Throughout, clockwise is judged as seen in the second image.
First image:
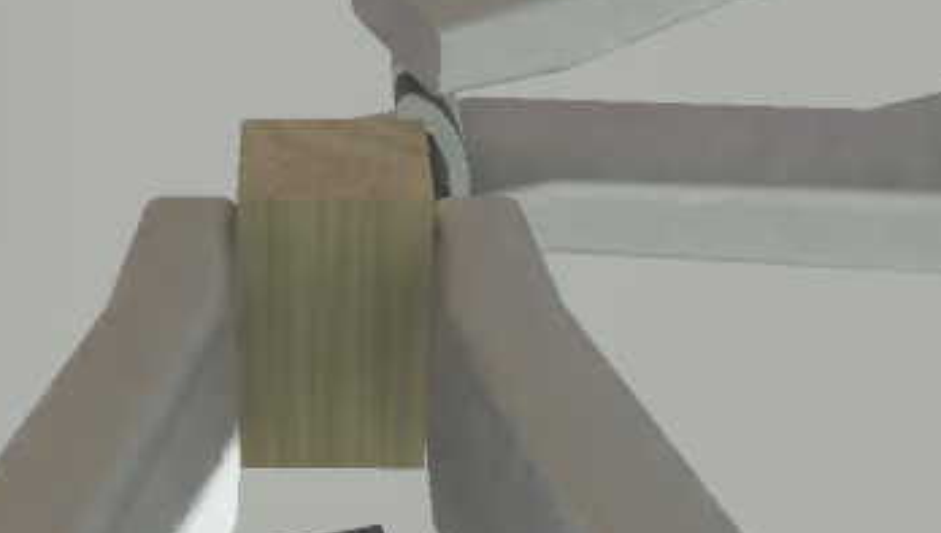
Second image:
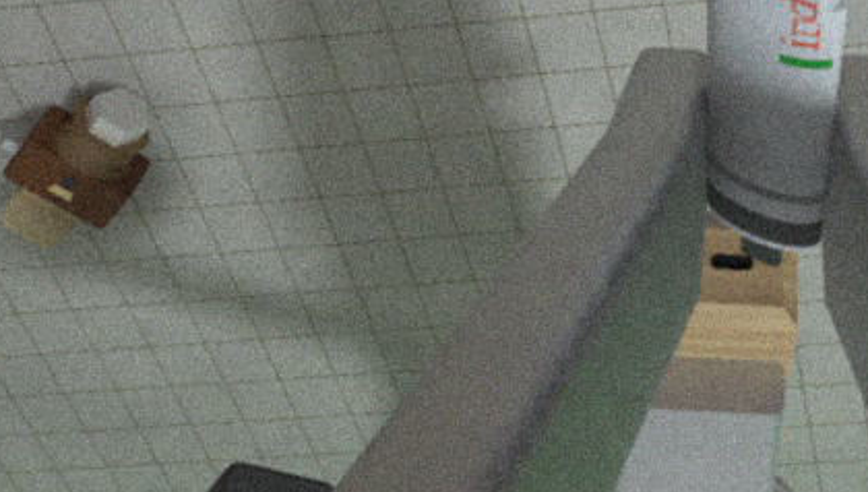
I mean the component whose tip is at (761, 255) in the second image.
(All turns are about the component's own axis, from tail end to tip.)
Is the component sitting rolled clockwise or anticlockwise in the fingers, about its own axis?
clockwise

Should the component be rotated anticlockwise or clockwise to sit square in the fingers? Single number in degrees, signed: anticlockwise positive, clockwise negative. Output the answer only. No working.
25

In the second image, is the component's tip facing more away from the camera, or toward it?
away
